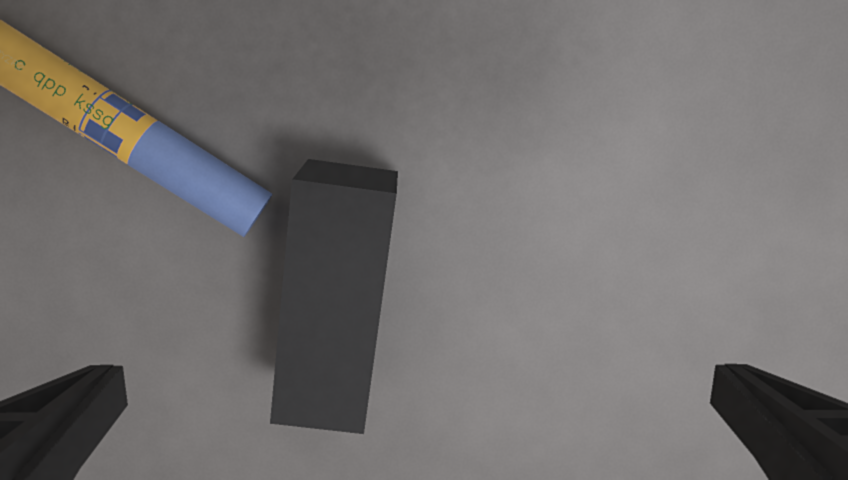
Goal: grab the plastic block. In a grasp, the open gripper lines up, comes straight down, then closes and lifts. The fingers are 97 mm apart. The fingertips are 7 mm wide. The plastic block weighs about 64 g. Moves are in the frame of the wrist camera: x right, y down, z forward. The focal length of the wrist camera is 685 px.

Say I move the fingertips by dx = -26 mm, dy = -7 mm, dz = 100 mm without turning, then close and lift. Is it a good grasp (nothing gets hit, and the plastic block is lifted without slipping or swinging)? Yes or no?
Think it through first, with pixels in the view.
Open fingertips: (183, 293) and (495, 293)
Their height above the table: 17 mm
Way in: clear.
The fingers overlap it by 15 mm from their tips.
Width at the pads: 29 mm
Once gripped, the pads press on it about 5° from head-on.
Weight: about 64 g
Center of mass: (335, 294), 1 mm horizontally from the middle of where it's gripped
The pads can hold that.
Answer: Yes

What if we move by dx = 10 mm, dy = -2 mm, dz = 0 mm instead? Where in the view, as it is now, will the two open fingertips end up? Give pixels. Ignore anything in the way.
(187, 372) and (770, 371)

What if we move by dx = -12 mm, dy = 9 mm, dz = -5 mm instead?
(38, 447) and (650, 444)

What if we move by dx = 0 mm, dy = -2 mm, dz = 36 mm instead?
(198, 338) and (643, 338)

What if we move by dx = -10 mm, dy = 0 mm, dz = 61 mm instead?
(192, 333) and (573, 333)

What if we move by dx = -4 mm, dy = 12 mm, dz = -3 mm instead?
(92, 461) and (695, 458)
